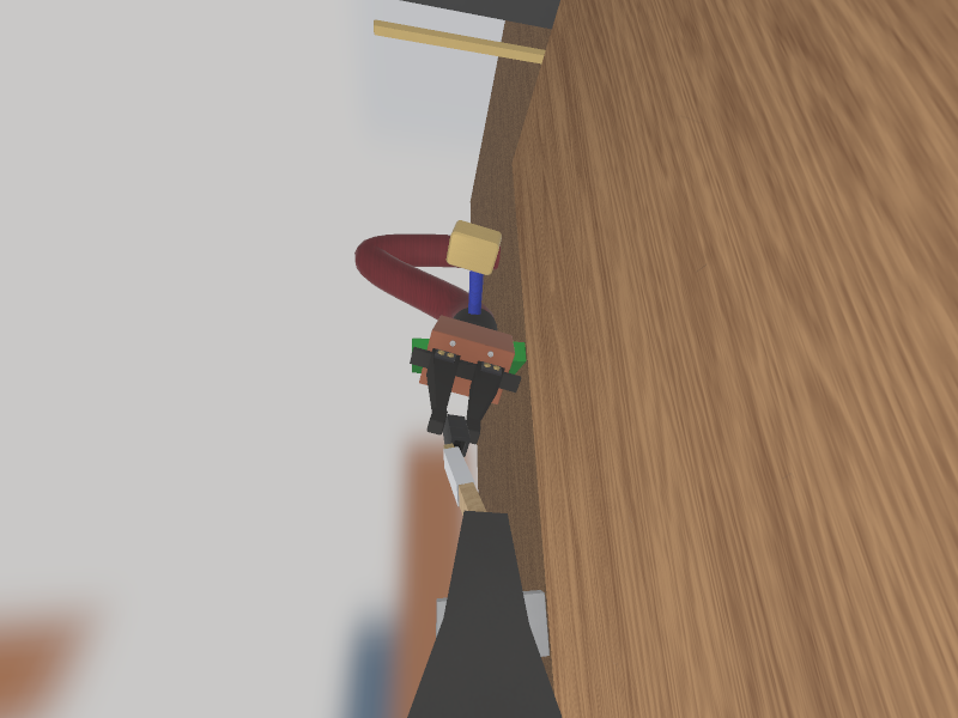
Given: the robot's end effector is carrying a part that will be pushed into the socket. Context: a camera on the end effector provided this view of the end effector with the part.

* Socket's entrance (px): (458, 447)
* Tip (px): (448, 449)
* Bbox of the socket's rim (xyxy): [451, 440, 465, 453]
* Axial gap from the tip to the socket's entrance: 3 mm
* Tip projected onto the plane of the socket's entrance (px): (447, 446)
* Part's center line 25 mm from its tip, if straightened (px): (453, 481)
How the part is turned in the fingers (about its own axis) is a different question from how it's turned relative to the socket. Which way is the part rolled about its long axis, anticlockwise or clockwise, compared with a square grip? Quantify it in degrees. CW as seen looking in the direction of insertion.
Can't tell exactly from this view: somewhere between 4° clockwise and 24° anticlockwise. I'd look again from closer, or from another side.
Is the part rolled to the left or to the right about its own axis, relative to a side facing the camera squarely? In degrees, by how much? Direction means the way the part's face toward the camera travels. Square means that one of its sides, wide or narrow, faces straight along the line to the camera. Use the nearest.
Can't tell exactly from this view: somewhere between 3° left and 25° right. A closer look or another angle would help.
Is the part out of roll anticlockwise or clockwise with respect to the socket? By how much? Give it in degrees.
Hard to tell from this view: somewhere between 4° clockwise and 24° anticlockwise. A closer look or another angle would help.
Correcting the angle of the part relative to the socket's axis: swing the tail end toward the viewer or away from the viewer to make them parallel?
Away
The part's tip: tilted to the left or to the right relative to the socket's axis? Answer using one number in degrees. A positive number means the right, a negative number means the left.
-7
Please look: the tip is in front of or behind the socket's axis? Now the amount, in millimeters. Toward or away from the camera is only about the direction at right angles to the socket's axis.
2 mm in front
